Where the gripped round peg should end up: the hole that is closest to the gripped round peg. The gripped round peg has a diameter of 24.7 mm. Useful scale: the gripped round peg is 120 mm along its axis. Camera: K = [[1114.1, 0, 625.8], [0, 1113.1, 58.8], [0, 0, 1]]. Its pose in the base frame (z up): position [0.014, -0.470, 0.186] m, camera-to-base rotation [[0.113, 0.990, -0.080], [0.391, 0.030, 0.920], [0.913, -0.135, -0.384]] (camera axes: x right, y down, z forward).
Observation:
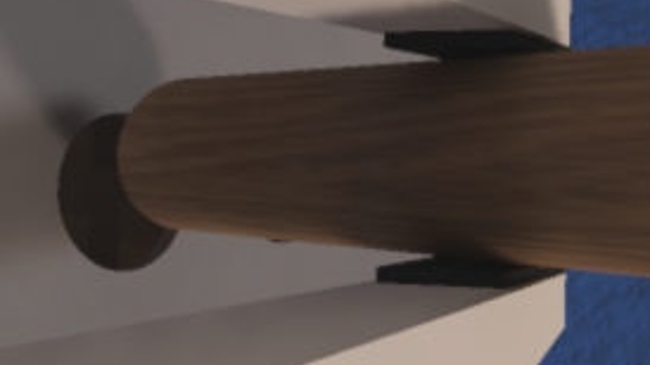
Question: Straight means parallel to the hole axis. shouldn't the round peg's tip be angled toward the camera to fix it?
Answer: yes
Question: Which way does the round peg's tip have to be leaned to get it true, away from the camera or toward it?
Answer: Toward
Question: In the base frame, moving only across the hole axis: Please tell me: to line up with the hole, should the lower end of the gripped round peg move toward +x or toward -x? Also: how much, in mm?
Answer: +x, 4.8 mm
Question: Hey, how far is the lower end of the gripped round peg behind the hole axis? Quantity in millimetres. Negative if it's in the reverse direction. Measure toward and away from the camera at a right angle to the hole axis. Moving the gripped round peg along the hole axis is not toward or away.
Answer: 2.9
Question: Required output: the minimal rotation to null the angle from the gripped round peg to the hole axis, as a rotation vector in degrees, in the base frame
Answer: [-17, -5, 0]
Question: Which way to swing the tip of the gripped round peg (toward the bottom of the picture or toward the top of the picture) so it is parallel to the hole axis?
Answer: Down
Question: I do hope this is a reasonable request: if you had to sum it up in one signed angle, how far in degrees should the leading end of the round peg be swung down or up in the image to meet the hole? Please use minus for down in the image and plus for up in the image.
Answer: -5°
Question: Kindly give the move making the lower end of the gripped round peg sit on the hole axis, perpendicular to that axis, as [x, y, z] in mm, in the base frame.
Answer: [4.8, -2.8, 0.0]
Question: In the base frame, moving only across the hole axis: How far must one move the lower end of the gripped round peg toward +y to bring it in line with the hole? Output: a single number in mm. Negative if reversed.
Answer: -2.8
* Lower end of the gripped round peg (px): [192, 153]
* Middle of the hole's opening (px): [125, 191]
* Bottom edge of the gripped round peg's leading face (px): [197, 228]
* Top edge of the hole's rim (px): [117, 112]
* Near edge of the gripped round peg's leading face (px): [117, 160]
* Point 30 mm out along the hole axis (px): [269, 173]
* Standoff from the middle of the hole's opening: 12.2 mm
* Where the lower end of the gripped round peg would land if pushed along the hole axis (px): [137, 161]
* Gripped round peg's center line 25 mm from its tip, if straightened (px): [316, 137]
